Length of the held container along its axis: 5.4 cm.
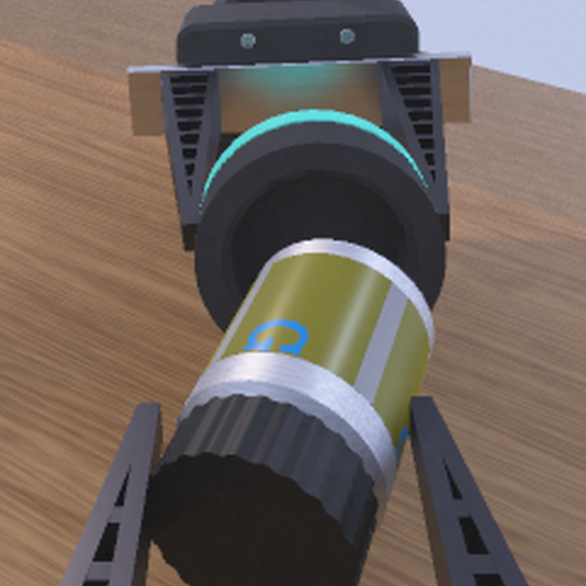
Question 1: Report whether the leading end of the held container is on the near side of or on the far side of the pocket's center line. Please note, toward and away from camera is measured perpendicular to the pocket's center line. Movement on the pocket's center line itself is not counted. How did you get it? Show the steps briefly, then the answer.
Leading end at [344, 311], pocket at [319, 261]
Gap along the axis ≈ 25.4 mm
Pushed straight in, it lands at [335, 252]
Its miss has a component of 7.0 px to the near side
Scale that way ≈ 4.18 px/mm
Offset = 7.0 / 4.18 = 1.7 mm
Answer: near side
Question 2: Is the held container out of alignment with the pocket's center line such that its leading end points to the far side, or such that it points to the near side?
near side
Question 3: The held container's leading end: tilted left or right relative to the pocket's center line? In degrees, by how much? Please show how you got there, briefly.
Leading end at [344, 311]
50 mm back along its center line: [256, 518]
If it were straight, that would be at [371, 487]
The difference has a component of 119.5 px left
At about 6.77 px/mm, that's 119.5 / 6.77 = 17.7 mm
Its tail end leans asin(17.7 / 50) = 21° that way, so its leading end points right
Answer: right, 21°
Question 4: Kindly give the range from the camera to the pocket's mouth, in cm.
22.2 cm
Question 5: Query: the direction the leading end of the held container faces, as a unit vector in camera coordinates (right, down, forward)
[0.35, -0.39, 0.85]
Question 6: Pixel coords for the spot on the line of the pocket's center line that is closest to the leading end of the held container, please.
[326, 321]
